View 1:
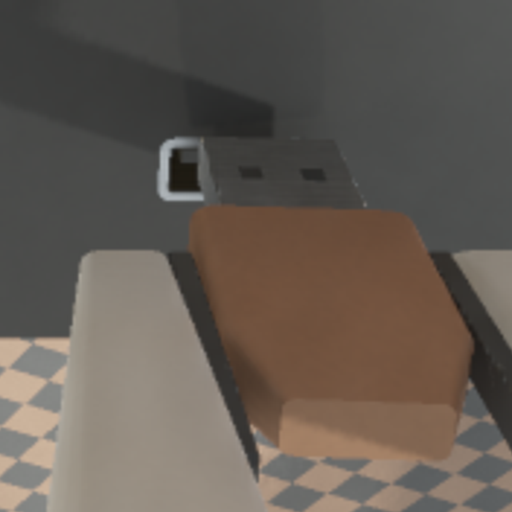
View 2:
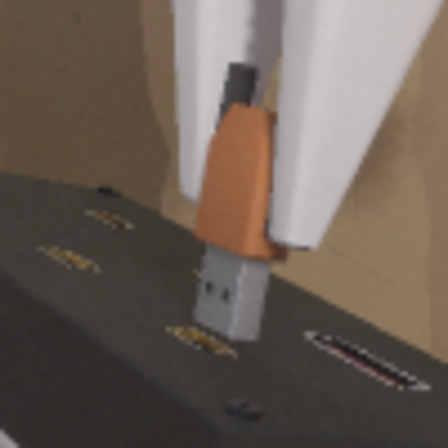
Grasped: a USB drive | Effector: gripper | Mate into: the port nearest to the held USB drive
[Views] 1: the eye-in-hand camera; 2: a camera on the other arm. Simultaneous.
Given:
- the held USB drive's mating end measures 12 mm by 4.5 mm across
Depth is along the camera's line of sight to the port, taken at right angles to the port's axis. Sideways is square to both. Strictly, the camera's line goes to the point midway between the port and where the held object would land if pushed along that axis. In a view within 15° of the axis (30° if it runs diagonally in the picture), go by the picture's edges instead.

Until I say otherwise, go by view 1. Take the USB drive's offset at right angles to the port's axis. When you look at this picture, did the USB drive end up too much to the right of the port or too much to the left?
right
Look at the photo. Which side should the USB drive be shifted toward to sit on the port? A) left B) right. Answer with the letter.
A
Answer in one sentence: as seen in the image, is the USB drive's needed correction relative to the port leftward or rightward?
Its needed correction is leftward.
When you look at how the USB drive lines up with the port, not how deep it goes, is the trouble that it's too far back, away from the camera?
No
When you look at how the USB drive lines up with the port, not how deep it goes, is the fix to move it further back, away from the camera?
Yes
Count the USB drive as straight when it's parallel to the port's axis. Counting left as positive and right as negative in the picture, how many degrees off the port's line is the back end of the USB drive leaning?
3°
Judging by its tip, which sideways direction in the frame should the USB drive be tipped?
Left
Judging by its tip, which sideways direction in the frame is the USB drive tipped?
Right
